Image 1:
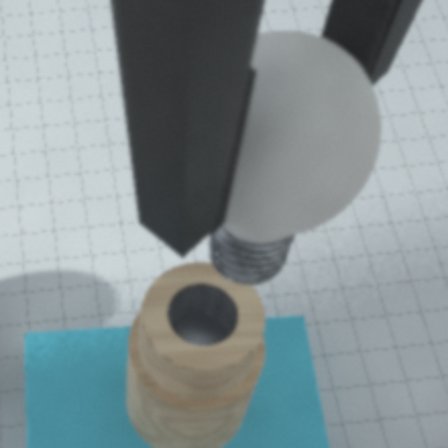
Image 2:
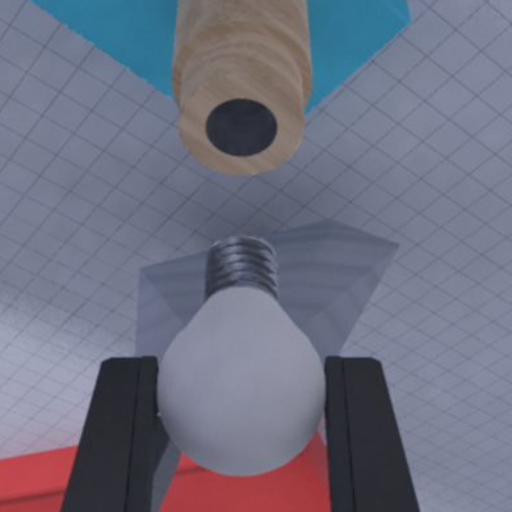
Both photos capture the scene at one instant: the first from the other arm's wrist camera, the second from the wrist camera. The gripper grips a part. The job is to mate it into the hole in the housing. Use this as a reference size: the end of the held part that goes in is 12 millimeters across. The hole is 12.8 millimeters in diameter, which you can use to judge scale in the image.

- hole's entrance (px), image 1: x=202, y=314
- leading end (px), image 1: x=246, y=253
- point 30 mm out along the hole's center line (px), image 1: x=221, y=219
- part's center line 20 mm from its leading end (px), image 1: x=267, y=169
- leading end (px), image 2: x=241, y=257
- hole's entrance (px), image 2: x=241, y=128
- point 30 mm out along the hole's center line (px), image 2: x=240, y=250
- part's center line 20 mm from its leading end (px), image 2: x=241, y=354
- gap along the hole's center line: 0.0265 m
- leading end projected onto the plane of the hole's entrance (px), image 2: x=242, y=152
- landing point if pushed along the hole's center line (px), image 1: x=225, y=332
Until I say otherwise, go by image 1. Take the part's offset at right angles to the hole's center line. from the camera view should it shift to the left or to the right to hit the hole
to the left
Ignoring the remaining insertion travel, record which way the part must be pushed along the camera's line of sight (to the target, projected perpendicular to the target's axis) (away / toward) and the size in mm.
Away, 2.6 mm
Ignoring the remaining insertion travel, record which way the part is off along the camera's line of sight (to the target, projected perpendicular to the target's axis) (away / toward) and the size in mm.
Toward, 2.6 mm
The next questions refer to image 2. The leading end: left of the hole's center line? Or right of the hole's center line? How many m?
0.0002 m right
